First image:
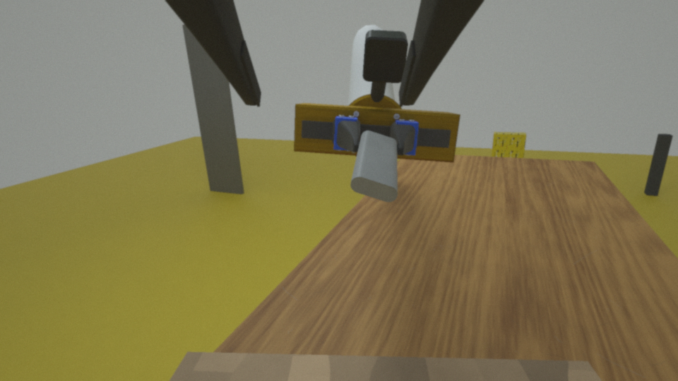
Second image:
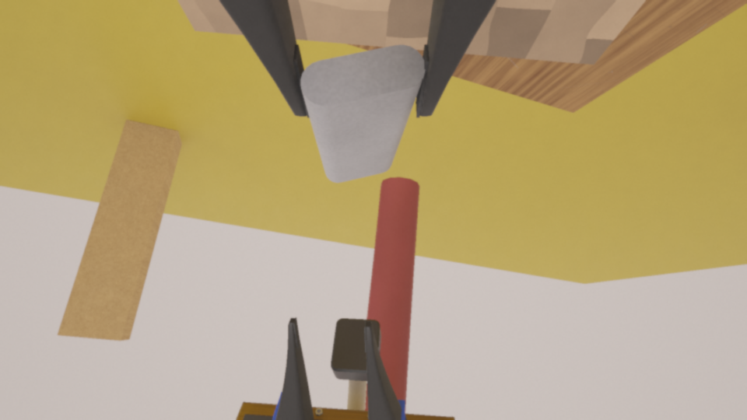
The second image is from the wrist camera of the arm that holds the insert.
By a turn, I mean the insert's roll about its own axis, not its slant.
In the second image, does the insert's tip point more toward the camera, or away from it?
Away
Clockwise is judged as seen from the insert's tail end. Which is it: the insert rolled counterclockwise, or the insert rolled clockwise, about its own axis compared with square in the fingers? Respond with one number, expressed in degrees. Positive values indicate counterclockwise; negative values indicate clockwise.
14
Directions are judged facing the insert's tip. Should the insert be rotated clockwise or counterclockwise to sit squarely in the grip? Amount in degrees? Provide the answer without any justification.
14° counterclockwise
